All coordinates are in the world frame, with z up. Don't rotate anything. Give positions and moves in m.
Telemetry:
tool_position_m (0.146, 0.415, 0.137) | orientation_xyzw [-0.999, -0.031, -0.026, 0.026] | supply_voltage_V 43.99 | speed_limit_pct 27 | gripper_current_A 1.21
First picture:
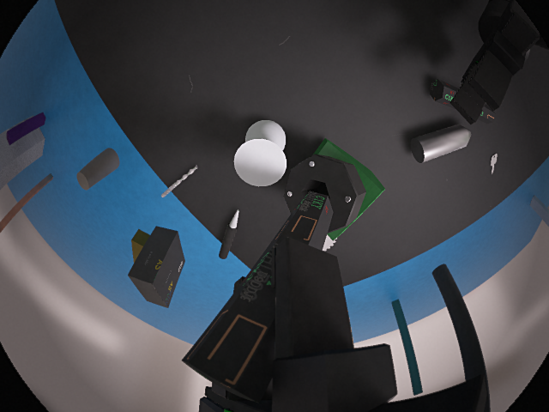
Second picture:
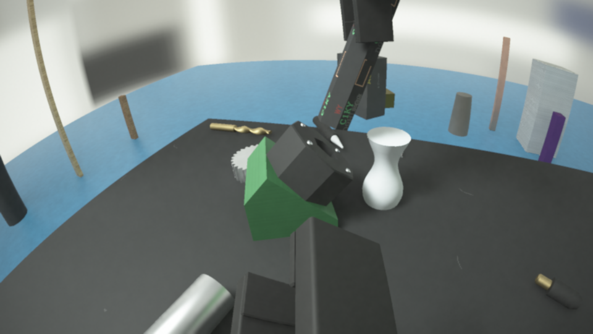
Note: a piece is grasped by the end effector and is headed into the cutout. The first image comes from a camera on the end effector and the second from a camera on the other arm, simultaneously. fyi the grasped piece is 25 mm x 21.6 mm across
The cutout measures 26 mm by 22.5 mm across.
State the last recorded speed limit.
27%
